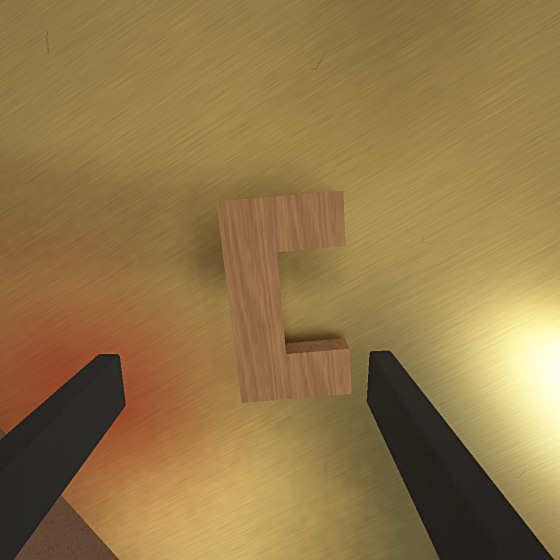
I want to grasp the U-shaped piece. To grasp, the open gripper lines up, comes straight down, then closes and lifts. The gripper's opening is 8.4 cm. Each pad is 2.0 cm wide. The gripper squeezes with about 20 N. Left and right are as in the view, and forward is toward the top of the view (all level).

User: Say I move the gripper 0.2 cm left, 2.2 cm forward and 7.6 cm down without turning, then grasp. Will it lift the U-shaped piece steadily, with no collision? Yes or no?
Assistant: Yes

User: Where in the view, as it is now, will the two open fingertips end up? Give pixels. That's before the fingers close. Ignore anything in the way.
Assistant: (177, 272) and (329, 271)

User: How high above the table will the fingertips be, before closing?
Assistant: 0.6 cm
